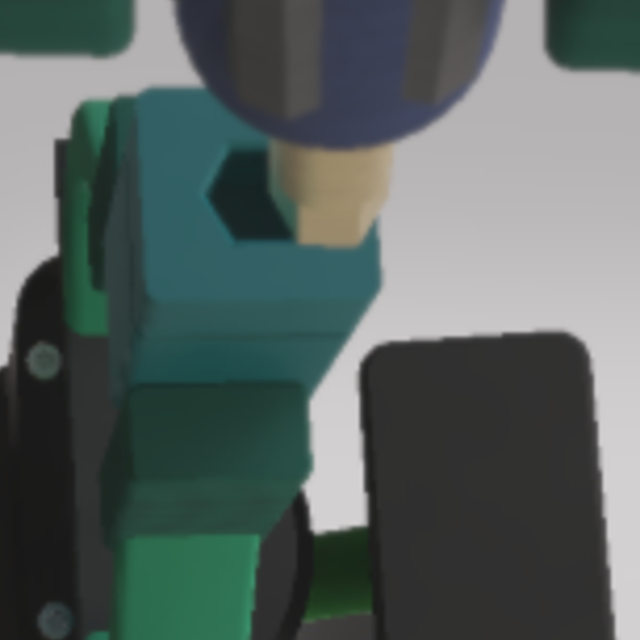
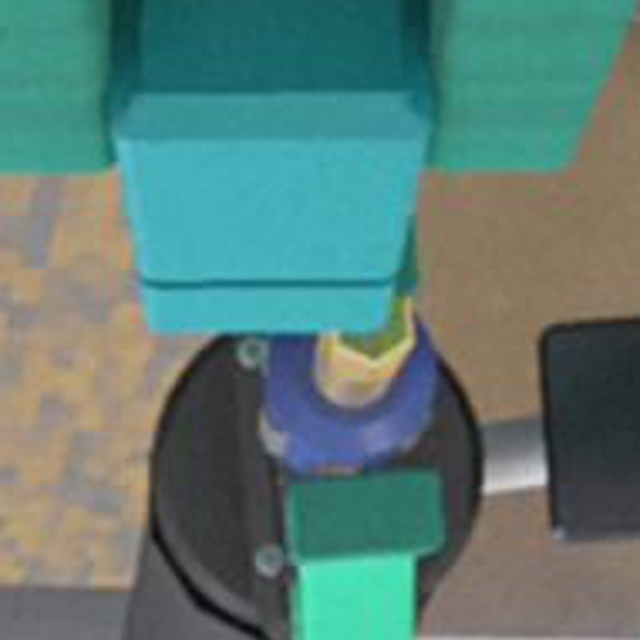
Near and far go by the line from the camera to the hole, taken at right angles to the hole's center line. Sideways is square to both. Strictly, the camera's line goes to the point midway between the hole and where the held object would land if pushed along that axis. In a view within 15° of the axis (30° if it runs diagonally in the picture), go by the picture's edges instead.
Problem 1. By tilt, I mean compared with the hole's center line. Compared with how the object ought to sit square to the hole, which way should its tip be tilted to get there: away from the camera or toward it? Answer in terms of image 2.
Away from the camera

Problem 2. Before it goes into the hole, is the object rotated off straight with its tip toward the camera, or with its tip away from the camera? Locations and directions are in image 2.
It's rotated with its tip toward the camera.

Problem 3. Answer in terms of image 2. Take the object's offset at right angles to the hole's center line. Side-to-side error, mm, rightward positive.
9.8 mm

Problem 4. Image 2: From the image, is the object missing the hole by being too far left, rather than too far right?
No
